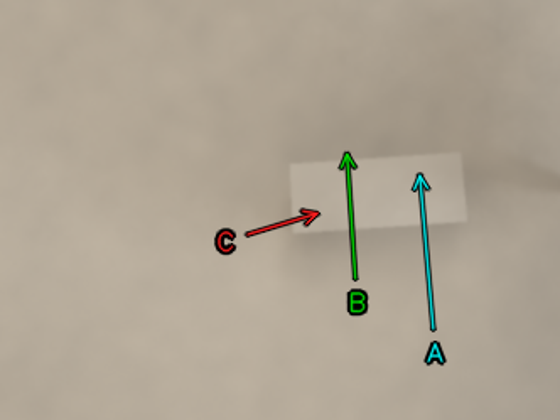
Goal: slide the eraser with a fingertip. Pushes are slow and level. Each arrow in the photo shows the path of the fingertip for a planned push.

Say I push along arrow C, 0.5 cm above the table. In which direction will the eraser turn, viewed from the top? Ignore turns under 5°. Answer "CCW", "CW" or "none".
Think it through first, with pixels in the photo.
The push goes from [247, 234] to [317, 213].
In the photo, it goes mostly right.
The center of mass is at [376, 193].
The push's line passes through the center of mass.
Pushing right, through the center of mass, slides it with almost no turn.
Answer: none
